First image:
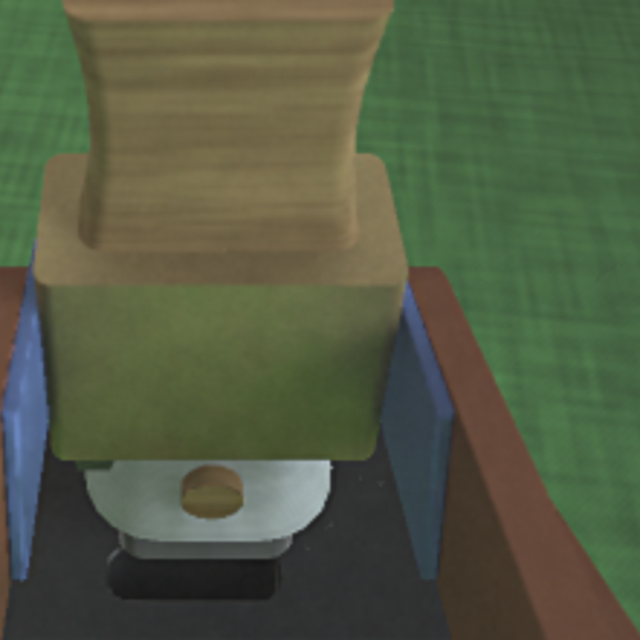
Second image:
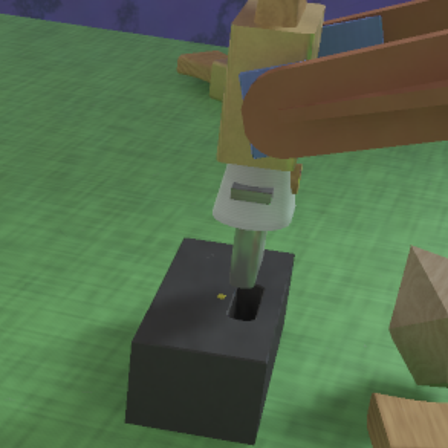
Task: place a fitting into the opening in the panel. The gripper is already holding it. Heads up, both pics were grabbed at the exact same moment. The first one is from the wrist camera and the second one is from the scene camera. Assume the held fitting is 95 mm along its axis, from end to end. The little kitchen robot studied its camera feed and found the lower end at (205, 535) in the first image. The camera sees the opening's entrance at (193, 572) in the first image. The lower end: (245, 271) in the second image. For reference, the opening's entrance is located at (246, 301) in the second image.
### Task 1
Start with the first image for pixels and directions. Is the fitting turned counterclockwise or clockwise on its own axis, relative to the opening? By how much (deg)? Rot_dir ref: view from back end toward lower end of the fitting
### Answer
0°
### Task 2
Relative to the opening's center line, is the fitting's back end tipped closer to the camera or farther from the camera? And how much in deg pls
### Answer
0°
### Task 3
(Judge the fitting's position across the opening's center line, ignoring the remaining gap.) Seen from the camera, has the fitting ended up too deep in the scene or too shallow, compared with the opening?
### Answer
Too deep
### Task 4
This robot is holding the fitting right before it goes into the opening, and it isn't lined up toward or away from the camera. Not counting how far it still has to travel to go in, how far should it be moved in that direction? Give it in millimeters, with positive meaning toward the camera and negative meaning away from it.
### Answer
+1.4 mm
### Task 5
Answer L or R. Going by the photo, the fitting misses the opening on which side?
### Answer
R
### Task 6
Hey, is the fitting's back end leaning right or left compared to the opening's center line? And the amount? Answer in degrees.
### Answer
0°
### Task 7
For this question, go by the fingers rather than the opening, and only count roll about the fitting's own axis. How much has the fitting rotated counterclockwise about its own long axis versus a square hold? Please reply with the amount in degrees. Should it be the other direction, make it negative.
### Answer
0
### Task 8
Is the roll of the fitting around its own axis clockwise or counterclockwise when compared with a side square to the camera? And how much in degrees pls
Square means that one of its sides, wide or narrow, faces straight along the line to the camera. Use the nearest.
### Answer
Counterclockwise, 4°
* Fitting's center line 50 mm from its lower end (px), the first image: (214, 305)
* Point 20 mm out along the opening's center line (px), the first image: (195, 496)
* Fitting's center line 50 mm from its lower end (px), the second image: (272, 78)
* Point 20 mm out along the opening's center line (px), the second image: (256, 229)
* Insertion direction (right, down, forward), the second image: [-0.07, 0.85, 0.52]
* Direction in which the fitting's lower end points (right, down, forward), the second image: [-0.07, 0.85, 0.52]
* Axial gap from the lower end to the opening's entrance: 7.7 mm
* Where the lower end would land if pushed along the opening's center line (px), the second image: (242, 298)
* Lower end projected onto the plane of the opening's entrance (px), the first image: (203, 563)
